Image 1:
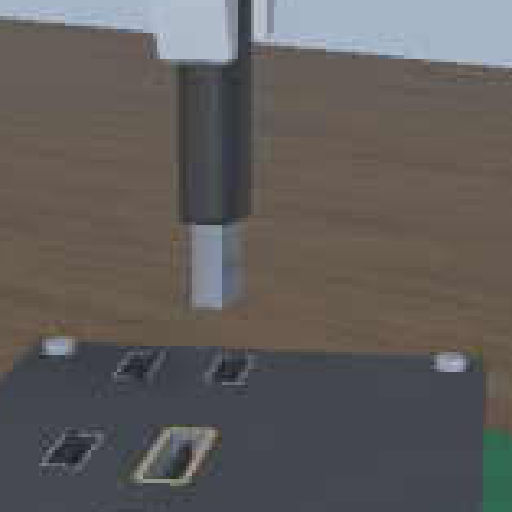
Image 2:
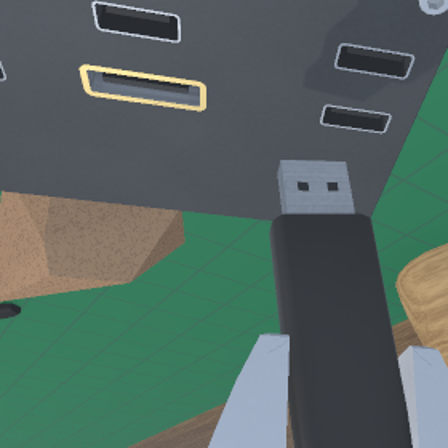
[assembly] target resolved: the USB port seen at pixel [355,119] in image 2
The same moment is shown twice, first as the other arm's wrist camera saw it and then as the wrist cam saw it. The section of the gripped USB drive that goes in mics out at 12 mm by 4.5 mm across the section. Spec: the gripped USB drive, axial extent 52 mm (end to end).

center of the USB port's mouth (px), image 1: (230, 369)
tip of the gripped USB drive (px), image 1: (216, 304)
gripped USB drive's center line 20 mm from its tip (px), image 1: (216, 162)
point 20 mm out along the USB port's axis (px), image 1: (225, 239)
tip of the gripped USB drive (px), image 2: (311, 167)
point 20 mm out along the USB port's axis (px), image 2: (356, 207)
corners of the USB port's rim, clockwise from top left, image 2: (326, 105), (390, 115), (383, 132), (321, 123)
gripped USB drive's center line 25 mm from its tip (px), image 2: (330, 292)
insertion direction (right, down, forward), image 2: [-0.01, -0.91, 0.42]
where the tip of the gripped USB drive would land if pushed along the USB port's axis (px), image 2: (312, 113)
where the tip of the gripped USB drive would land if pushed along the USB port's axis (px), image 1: (220, 385)
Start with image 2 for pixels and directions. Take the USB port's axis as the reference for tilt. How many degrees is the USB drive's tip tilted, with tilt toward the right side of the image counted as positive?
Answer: -8°
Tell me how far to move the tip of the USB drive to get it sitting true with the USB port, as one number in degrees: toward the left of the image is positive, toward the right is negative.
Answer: -8°
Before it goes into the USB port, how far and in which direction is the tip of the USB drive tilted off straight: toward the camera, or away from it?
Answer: 2° toward the camera
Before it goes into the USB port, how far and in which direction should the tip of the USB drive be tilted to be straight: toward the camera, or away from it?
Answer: 2° away from the camera
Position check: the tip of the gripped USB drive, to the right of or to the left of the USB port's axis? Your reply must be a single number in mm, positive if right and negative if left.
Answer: -8
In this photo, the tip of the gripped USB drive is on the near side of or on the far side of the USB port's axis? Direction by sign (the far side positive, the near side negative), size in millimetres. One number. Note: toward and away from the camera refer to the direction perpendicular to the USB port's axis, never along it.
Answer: -1
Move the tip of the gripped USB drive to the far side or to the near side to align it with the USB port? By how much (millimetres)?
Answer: 1 mm to the far side
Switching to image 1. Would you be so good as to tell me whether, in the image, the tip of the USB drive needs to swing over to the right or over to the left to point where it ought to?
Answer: It needs to swing 2° over to the right.
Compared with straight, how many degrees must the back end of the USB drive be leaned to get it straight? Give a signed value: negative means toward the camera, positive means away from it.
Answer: -8°
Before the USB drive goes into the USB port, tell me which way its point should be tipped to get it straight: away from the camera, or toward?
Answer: Away
